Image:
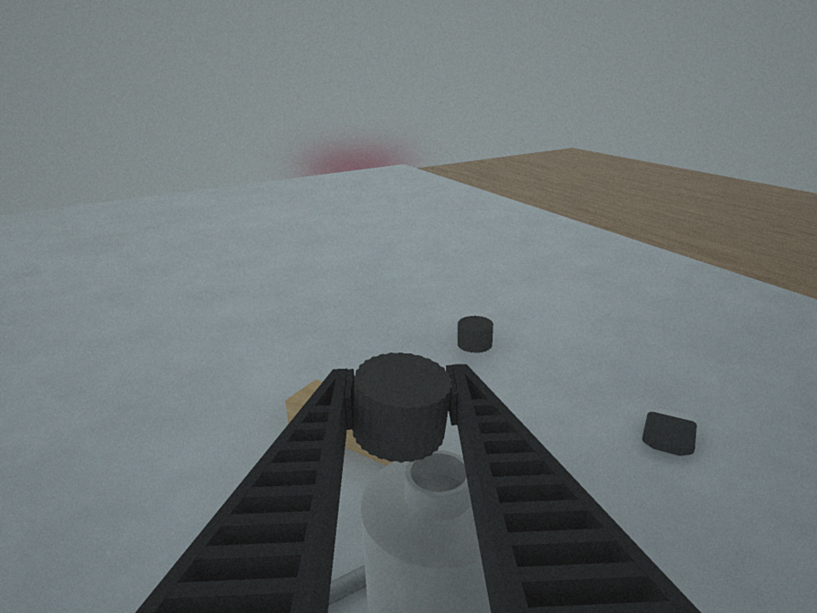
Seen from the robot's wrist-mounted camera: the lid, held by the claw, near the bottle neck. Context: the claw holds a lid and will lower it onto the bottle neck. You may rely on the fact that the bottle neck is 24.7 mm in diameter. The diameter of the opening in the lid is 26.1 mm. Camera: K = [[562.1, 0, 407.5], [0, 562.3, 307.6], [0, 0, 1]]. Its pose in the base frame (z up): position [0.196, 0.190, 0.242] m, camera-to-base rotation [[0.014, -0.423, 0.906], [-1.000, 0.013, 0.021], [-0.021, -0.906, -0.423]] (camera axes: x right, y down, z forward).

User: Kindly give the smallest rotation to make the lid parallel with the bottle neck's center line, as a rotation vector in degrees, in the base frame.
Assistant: [-6, 2, 0]
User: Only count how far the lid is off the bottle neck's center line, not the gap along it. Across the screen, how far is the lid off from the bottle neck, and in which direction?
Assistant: 14 mm to the left
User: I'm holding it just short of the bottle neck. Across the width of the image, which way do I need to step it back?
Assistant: To the right.
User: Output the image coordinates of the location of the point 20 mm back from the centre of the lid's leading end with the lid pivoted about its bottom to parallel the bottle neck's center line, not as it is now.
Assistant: (396, 379)
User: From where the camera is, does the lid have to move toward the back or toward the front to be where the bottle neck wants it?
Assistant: back
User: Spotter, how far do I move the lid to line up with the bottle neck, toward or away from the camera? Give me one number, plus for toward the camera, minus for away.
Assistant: -5 mm
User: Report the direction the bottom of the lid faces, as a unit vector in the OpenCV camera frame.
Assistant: [-0.09, 0.89, 0.45]
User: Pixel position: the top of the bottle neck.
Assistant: (438, 471)
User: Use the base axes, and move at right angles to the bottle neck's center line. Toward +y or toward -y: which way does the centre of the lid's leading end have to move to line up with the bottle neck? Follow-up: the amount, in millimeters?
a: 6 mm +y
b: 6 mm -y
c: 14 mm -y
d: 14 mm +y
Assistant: c
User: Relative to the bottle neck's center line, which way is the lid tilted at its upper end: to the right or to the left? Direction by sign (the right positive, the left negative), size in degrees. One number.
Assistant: 6
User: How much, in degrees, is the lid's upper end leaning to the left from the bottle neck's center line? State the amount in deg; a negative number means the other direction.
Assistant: -6
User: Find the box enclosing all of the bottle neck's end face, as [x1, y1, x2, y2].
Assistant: [405, 450, 471, 495]
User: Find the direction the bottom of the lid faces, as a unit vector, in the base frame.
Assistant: [0.03, 0.11, -0.99]
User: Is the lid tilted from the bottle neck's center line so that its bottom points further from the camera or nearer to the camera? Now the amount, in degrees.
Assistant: Further, 2°
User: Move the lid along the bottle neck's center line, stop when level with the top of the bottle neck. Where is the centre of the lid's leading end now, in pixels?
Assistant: (400, 480)
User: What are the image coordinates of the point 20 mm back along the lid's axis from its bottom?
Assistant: (403, 380)
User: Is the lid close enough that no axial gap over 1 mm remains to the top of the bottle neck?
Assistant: No
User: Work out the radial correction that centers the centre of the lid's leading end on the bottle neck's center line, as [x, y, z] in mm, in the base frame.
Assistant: [4.6, -13.7, 0.0]
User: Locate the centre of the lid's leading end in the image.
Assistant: (398, 430)
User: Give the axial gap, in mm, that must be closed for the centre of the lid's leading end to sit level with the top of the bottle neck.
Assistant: 22 mm
